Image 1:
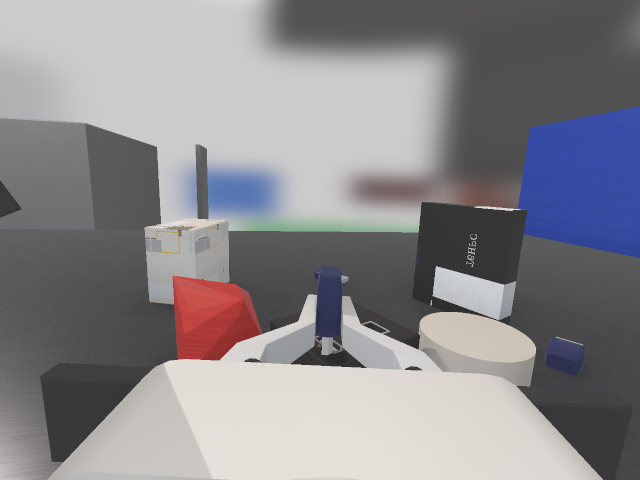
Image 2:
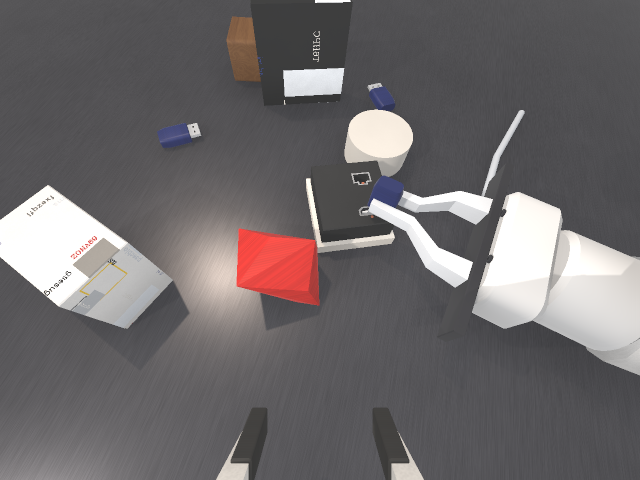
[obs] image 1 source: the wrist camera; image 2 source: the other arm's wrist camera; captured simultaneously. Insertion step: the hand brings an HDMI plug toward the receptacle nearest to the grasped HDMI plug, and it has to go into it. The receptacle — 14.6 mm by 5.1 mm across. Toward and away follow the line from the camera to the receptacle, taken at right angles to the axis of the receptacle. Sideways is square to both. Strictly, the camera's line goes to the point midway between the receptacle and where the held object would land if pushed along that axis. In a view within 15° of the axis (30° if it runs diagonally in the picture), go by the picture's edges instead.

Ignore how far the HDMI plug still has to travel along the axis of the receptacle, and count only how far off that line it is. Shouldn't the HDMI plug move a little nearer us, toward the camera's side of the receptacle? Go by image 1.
No
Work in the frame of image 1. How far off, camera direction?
6 mm too close to the camera.
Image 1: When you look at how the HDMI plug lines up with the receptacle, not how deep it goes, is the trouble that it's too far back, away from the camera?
No
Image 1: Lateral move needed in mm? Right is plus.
1 mm
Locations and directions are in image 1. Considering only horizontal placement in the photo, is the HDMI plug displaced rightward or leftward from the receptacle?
It's displaced leftward.
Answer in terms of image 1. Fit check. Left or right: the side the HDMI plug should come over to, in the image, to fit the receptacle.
Right
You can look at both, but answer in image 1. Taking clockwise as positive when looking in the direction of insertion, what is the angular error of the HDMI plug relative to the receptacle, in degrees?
37°
